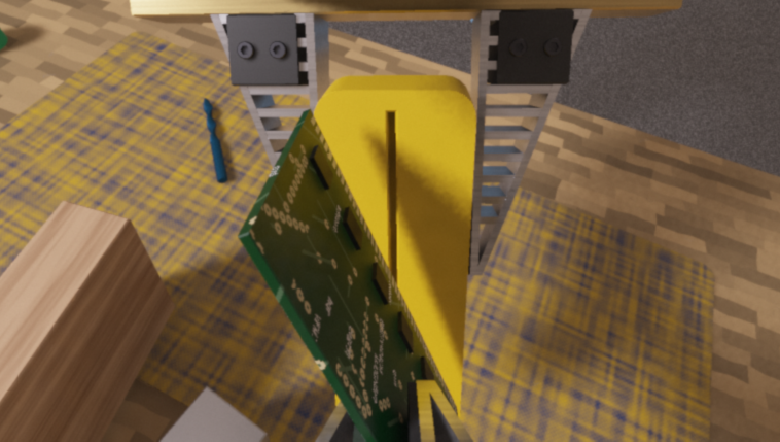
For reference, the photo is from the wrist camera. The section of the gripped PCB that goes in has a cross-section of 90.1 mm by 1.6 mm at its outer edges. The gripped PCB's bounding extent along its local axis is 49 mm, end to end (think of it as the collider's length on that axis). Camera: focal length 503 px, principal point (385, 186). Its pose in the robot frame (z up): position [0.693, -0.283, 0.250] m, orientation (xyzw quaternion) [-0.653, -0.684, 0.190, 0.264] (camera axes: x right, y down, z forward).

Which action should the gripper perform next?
Tilt the gripped PCB's tail end 3° to the left, pivoting on its leading end. Twist it 21° clockwise, as seen from its tail end. Shift the gripped PCB 0.6 mm to the right and 7.1 mm away from the viewer. Then guide it straight in.

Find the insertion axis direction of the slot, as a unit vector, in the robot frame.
[-0.88, 0.11, -0.47]

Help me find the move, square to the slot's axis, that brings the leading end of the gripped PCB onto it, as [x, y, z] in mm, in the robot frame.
[3.4, 0.9, -6.2]

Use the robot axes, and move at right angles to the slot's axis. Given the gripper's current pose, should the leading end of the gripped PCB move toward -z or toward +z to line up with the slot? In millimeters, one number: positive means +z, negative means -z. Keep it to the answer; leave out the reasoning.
-6.2

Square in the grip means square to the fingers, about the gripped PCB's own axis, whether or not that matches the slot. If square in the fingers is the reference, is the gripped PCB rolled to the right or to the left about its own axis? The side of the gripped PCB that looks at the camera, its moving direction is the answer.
Left

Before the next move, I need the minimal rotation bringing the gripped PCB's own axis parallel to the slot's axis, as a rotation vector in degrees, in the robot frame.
[1, -1, -3]

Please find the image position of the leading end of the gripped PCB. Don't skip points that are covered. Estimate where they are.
(391, 280)

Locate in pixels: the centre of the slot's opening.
(393, 281)

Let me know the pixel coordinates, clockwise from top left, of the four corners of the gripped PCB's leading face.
(308, 121), (315, 118), (453, 400), (448, 402)

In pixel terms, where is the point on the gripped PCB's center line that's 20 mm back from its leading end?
(391, 340)

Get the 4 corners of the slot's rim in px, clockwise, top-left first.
(387, 120), (395, 120), (398, 404), (392, 404)

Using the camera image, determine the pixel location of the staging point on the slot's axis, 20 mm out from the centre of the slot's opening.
(389, 333)

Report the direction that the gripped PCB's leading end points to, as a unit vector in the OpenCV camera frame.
[0.01, -0.43, 0.90]

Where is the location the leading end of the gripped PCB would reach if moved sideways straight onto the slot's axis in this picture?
(391, 305)

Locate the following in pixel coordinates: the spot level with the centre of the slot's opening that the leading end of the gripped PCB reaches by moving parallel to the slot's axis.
(393, 257)
